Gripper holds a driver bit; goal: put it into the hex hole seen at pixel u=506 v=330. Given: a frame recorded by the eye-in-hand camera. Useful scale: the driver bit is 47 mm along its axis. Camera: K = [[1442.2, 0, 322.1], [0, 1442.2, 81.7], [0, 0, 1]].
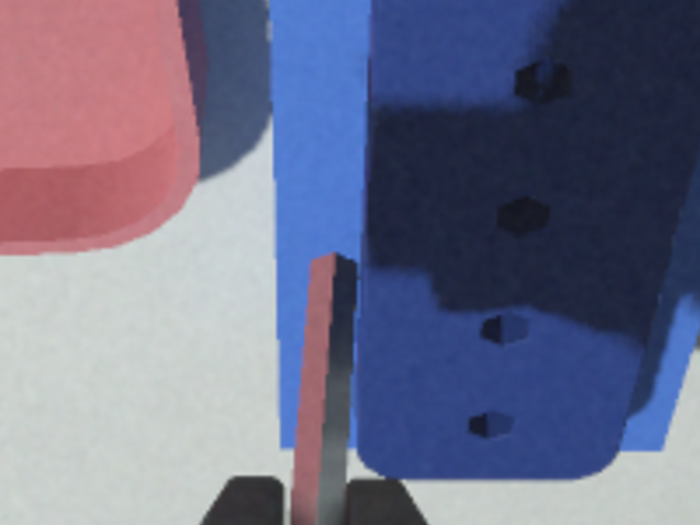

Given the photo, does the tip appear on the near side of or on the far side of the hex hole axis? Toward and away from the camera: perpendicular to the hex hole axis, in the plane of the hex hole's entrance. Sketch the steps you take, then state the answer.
Tip at (334, 267), hex hole at (506, 330)
Gap along the axis ≈ 6.9 mm
Pushed straight in, it lands at (334, 213)
Its miss has a component of 126.2 px to the near side
Scale that way ≈ 6.13 px/mm
Offset = 126.2 / 6.13 = 20.6 mm
Answer: Near side
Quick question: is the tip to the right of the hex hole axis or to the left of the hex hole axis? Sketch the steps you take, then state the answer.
Tip at (334, 267), hex hole at (506, 330)
Gap along the axis ≈ 6.9 mm
Pushed straight in, it lands at (334, 213)
Its miss has a component of 163.8 px left
Scale that way ≈ 9.63 px/mm
Offset = 163.8 / 9.63 = 17.0 mm
Answer: Left
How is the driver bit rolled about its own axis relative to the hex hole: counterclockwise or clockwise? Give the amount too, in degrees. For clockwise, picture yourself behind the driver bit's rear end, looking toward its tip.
Unclear from this view: probably between 13° clockwise and 16° counterclockwise. I'd look again from closer, or from another side.
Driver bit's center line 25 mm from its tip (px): (318, 499)
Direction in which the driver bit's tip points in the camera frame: [0.06, -0.68, 0.73]
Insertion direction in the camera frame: [0.00, -0.68, 0.73]
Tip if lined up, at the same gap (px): (512, 384)
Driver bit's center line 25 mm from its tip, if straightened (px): (335, 500)
